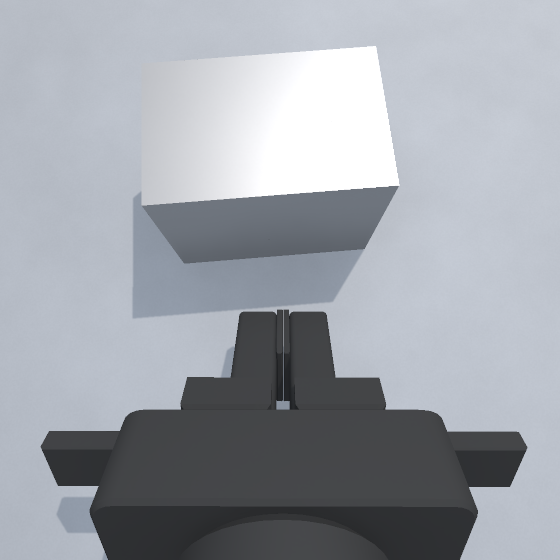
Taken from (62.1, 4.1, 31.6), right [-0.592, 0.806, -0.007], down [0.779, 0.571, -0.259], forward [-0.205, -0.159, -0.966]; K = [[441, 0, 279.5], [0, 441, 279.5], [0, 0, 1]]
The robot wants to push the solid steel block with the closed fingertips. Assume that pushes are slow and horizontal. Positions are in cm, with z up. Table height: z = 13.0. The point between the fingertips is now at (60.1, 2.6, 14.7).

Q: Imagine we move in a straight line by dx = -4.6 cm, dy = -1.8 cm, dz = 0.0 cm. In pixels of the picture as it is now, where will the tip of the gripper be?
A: (315, 217)

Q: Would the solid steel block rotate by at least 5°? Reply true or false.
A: true

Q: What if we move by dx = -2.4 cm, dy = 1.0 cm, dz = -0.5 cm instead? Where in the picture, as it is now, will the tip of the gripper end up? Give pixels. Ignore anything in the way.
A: (338, 302)

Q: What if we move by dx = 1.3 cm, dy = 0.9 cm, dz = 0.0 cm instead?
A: (282, 375)

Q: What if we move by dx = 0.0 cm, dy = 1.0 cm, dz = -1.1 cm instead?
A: (303, 351)

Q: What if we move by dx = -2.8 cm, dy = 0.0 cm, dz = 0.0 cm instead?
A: (324, 276)
